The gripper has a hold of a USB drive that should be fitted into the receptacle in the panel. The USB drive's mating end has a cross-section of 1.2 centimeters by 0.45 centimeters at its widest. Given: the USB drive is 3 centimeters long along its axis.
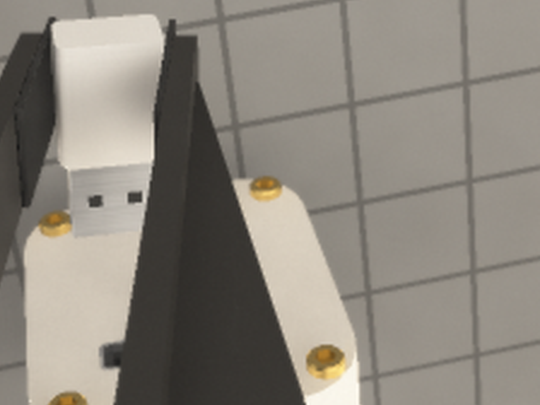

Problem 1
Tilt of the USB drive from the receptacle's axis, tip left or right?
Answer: Left

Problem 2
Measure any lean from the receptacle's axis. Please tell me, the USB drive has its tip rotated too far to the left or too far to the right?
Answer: Too far to the left.

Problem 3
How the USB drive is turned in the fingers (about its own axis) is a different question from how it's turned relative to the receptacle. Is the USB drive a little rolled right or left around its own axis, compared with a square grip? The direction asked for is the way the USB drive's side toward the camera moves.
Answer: Right

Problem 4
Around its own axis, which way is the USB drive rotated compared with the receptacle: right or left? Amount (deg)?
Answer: 2° right

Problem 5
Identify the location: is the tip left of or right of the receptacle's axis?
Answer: Left

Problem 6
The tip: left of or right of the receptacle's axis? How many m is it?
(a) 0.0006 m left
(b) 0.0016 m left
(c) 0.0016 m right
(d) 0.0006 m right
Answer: b

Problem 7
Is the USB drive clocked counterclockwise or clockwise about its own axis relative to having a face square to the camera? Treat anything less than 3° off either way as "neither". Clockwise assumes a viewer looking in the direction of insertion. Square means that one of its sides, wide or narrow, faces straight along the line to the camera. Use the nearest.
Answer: Counterclockwise
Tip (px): (114, 225)
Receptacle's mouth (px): (145, 349)
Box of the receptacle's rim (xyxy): [101, 331, 190, 368]
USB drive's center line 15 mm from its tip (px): (111, 130)
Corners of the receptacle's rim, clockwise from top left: (101, 346), (185, 331), (190, 353), (104, 368)
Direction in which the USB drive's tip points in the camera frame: [-0.01, 0.90, 0.44]
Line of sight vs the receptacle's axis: 50°
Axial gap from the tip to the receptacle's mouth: 0.0224 m
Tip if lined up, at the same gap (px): (126, 223)
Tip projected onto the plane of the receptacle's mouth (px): (135, 351)
